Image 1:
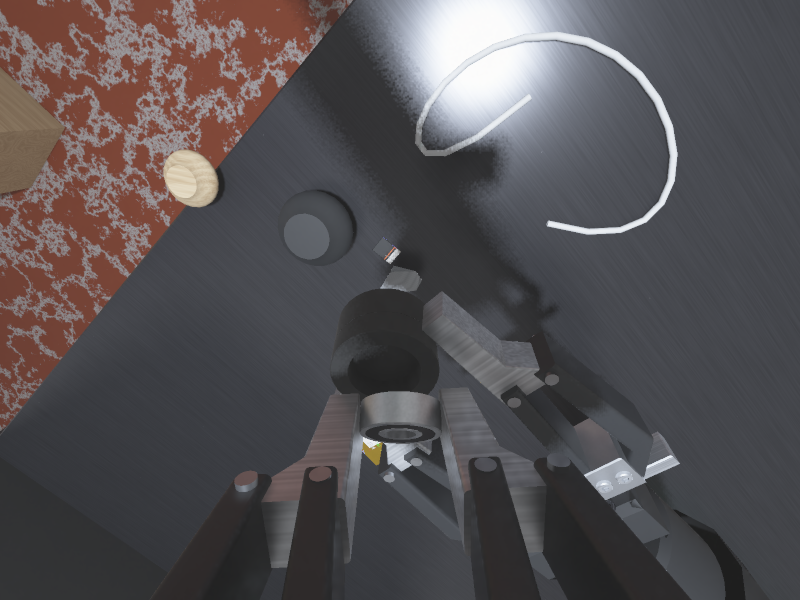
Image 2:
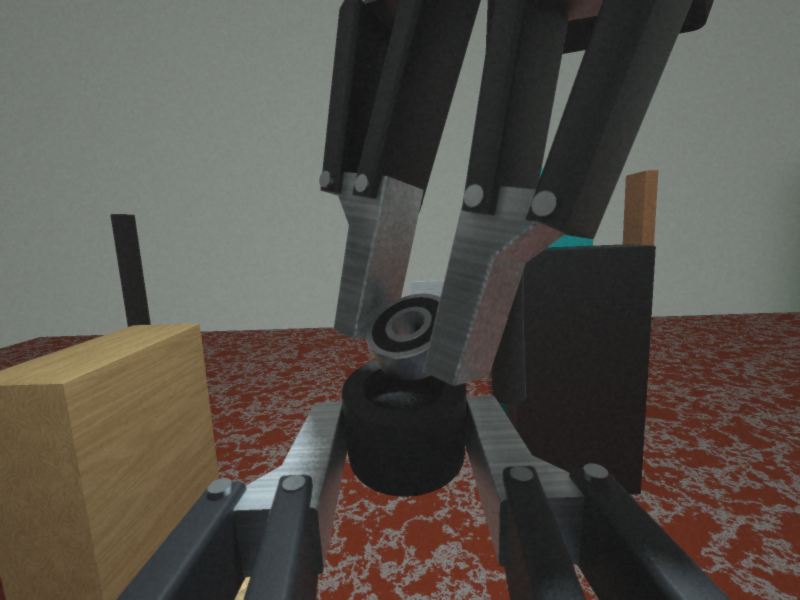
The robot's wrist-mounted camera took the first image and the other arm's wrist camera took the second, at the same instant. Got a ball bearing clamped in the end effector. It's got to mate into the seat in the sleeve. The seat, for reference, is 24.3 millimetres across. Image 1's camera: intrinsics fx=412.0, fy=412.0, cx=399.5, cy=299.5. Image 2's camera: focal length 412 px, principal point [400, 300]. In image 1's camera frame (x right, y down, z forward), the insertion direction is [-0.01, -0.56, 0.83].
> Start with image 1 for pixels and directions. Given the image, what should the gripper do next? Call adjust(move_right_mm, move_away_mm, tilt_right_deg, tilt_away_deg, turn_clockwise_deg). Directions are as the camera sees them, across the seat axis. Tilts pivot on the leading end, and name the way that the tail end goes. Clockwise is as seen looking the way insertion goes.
adjust(-5.2, 1.1, 1, -24, 0)
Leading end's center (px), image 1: [400, 404]
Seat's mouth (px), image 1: [384, 373]
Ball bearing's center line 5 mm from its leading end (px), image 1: [400, 421]
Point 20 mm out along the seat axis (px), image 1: [382, 422]
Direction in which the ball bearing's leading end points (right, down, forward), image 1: [0.02, -0.85, 0.53]
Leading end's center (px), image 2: [418, 345]
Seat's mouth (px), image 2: [403, 385]
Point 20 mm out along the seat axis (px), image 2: [401, 322]
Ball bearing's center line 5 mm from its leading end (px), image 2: [412, 332]
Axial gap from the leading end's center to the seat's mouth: 1.4 cm
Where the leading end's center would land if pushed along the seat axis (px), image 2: [419, 390]
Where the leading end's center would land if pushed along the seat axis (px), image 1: [400, 371]
